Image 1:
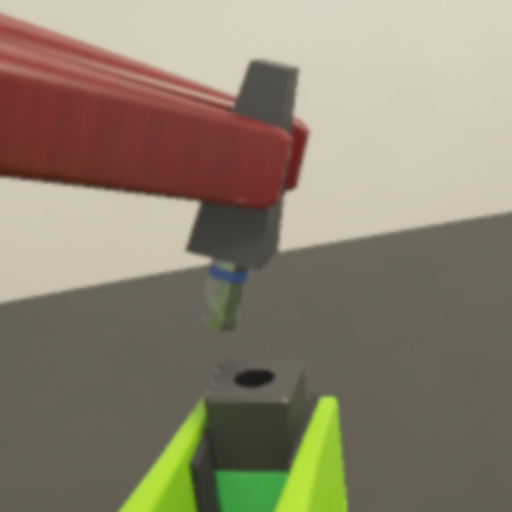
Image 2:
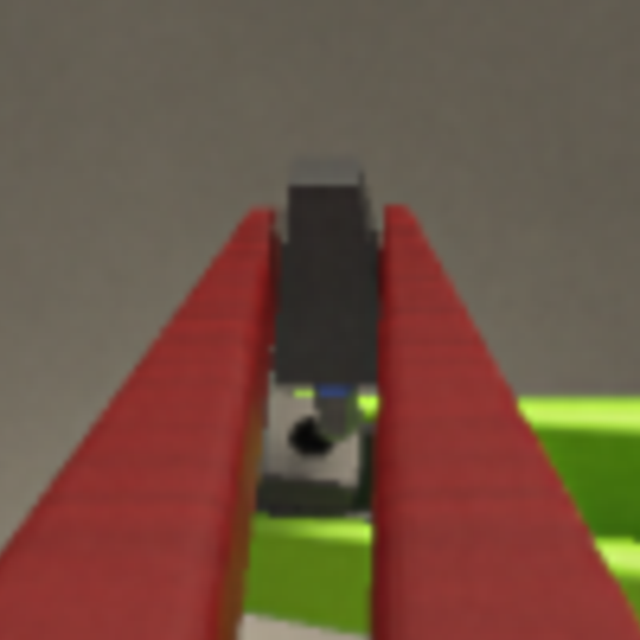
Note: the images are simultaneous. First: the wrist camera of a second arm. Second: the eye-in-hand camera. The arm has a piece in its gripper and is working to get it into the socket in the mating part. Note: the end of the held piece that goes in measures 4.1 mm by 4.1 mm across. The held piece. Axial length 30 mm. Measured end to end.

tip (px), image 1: [217, 324]
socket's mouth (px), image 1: [254, 378]
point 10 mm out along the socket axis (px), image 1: [245, 299]
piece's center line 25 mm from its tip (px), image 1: [264, 107]
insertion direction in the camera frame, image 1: [0.02, 0.91, 0.41]
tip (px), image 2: [338, 426]
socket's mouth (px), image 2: [312, 437]
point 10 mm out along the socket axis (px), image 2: [326, 383]
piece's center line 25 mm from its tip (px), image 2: [327, 217]
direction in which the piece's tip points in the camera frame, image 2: [0.00, 0.84, 0.54]
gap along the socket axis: 7.7 mm
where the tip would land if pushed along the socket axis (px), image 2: [327, 466]
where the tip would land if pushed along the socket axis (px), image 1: [225, 384]
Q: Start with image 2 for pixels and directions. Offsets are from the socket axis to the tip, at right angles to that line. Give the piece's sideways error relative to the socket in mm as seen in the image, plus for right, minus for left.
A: +2.2 mm
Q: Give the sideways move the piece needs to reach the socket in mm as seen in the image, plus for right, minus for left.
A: -2.2 mm
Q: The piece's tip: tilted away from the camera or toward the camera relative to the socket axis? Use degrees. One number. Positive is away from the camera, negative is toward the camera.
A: -13
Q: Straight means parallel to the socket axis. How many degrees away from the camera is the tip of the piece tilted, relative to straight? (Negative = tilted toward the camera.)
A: -13°
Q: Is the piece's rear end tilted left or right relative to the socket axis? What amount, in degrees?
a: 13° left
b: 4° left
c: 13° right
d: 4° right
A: a
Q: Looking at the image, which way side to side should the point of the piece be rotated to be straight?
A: Left
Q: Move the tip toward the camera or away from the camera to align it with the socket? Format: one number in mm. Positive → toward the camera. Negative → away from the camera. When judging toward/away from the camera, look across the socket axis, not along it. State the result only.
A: -2.8
